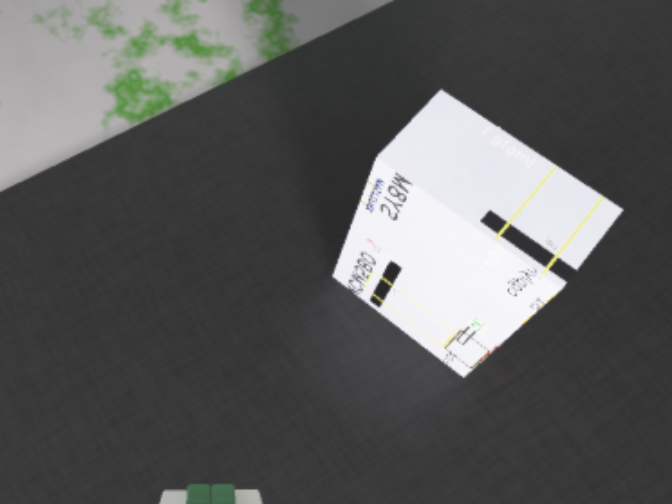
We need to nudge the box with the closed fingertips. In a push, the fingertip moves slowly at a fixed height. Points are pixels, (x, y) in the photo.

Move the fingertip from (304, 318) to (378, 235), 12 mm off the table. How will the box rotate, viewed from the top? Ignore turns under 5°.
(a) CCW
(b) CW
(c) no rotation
b
